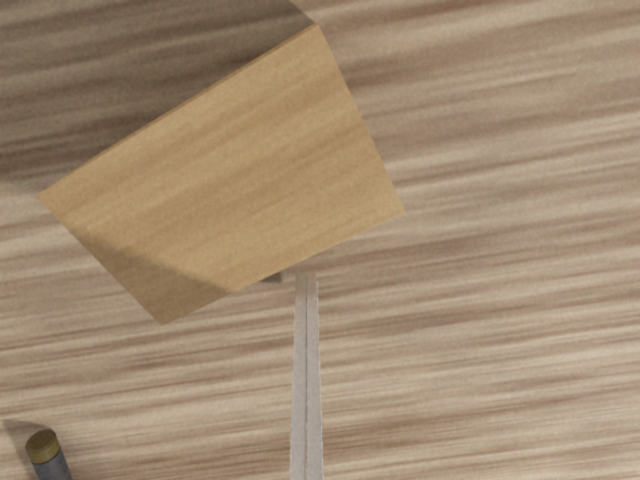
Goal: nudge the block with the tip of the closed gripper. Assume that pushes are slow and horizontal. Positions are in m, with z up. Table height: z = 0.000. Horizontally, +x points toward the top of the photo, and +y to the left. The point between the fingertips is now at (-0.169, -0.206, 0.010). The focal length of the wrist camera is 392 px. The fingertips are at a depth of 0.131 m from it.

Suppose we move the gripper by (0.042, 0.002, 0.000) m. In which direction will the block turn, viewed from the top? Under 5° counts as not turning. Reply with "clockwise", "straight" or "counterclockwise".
counterclockwise

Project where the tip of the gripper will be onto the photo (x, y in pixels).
(296, 173)
